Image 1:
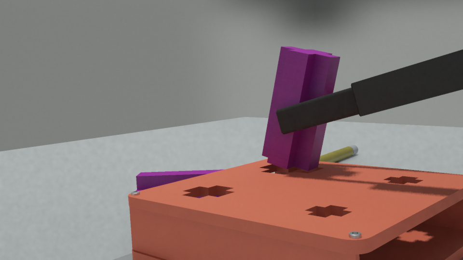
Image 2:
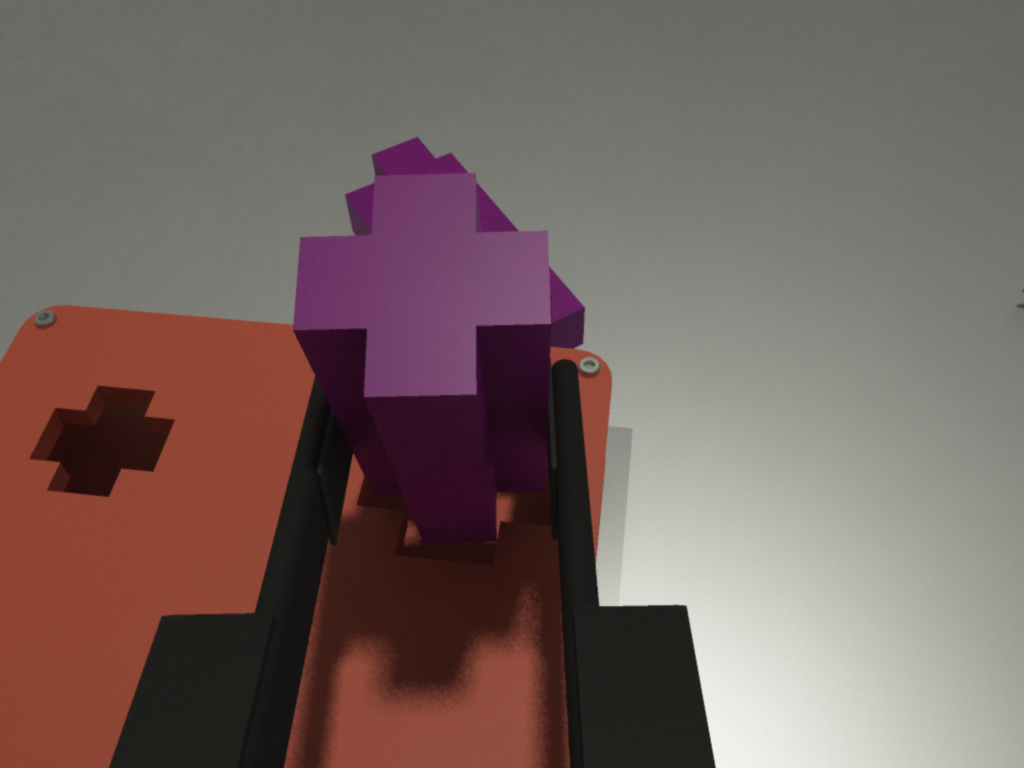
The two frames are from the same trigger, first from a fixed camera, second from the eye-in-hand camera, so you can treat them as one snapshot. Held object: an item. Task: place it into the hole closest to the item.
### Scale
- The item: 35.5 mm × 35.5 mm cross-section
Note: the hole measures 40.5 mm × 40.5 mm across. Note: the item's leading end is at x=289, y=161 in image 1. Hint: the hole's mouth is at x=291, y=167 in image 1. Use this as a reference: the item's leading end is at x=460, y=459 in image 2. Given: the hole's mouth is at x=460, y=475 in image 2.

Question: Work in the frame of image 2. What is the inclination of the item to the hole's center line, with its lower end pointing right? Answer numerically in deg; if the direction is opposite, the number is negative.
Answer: +2
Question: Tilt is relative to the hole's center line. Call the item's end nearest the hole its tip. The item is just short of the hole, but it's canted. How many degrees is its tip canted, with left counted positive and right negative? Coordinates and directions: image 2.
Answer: -2°
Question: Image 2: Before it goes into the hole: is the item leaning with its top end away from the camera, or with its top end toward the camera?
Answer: toward
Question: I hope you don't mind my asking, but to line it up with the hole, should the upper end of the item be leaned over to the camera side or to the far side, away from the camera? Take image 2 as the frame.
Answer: Far side
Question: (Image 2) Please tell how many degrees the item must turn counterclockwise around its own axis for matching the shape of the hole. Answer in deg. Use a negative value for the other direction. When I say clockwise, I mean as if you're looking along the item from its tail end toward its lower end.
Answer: -8
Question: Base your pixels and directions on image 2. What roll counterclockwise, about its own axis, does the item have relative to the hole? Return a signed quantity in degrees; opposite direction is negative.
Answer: +8
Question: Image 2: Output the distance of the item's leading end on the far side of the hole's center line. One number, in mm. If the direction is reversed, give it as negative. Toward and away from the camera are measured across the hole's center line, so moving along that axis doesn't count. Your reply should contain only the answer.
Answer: +1
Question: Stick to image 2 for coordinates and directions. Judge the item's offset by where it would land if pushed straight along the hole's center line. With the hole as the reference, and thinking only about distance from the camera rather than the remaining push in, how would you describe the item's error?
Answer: Further from the camera than the target
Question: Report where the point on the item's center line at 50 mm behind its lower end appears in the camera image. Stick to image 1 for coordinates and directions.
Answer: x=303, y=89
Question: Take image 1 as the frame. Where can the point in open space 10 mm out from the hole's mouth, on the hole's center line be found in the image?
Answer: x=290, y=153
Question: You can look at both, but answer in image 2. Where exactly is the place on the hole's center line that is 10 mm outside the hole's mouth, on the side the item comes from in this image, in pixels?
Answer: x=456, y=448
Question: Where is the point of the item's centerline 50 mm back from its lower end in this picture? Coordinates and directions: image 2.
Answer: x=438, y=355
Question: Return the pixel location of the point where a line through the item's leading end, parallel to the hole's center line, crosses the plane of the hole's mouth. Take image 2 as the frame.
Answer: x=461, y=470
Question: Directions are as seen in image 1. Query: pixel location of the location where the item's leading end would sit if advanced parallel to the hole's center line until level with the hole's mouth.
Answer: x=289, y=167
